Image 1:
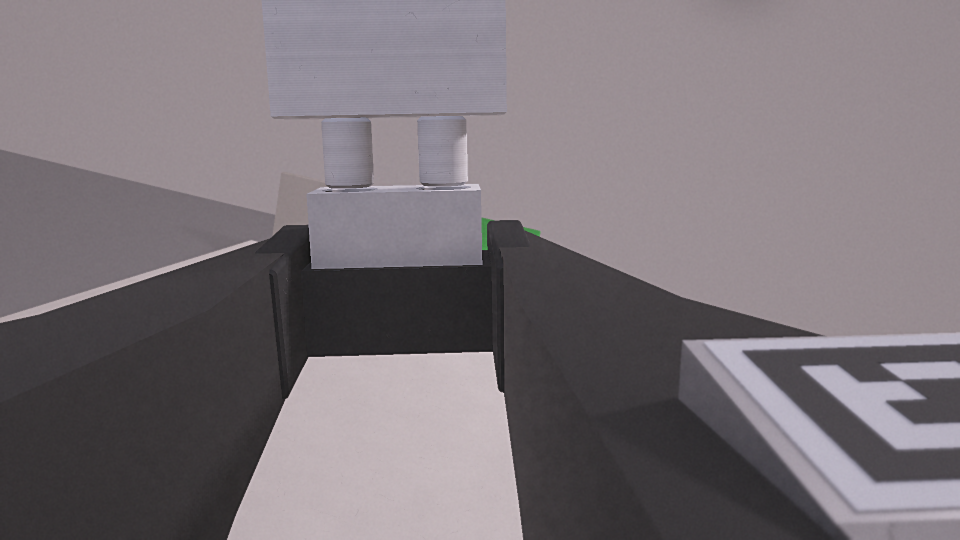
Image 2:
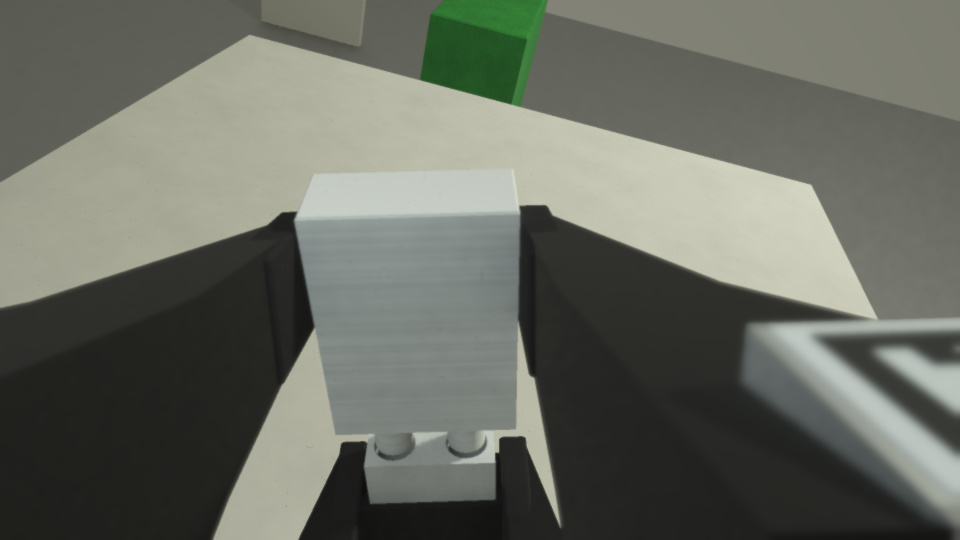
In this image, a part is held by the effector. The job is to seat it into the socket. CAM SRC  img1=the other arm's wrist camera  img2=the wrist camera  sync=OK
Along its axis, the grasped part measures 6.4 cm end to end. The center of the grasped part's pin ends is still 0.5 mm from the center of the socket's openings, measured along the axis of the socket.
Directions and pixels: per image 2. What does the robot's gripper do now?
It's lined up and straight, so guide it straight in.
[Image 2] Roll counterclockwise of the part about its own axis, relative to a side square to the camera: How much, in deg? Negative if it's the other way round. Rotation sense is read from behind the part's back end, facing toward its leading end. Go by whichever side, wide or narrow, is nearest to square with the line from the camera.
-5
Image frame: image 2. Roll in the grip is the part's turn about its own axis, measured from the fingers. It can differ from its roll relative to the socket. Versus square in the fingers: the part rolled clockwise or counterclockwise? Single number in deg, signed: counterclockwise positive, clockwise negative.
0
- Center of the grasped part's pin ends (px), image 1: [396, 185]
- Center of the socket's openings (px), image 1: [397, 188]
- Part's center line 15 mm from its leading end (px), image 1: [393, 97]
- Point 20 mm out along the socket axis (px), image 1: [392, 70]
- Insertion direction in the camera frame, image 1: [0.02, 0.98, 0.20]
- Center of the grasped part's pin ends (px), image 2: [430, 441]
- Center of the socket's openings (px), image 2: [430, 442]
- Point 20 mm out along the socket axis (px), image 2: [425, 378]
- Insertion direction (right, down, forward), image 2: [0.02, 0.83, 0.56]
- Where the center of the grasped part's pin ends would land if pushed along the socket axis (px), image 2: [430, 442]
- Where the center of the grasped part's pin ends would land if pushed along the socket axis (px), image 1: [397, 188]
